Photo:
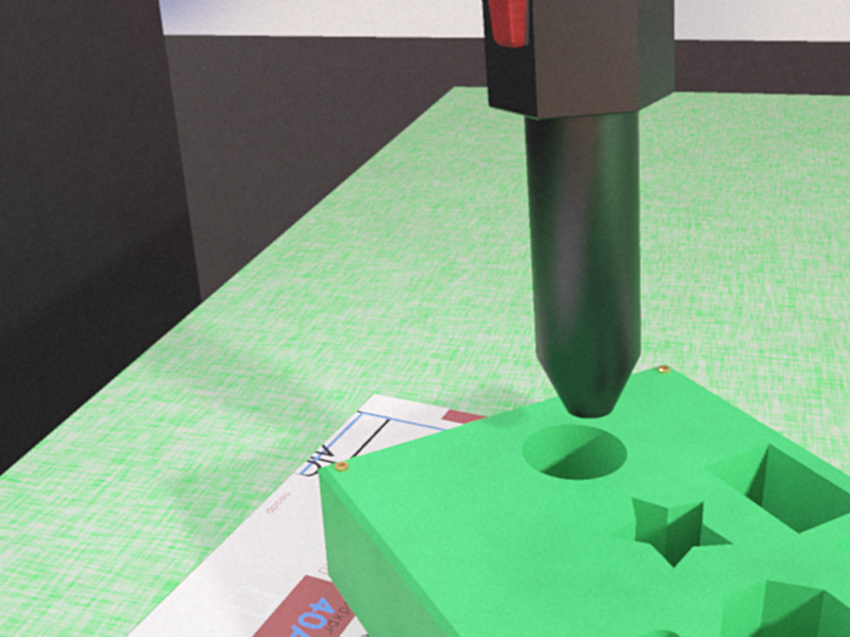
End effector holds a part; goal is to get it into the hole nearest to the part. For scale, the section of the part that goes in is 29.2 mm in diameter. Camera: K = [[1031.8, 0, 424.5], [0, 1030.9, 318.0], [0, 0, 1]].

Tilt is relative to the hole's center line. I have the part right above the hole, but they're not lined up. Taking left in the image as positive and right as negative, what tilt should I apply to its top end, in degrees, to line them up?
-3°

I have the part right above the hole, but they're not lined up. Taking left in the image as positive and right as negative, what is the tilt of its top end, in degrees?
3°

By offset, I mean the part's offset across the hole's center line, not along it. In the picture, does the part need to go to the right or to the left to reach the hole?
It needs to go to the left.

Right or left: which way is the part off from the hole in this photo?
It's off to the right.

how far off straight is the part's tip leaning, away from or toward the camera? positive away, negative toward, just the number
-2°
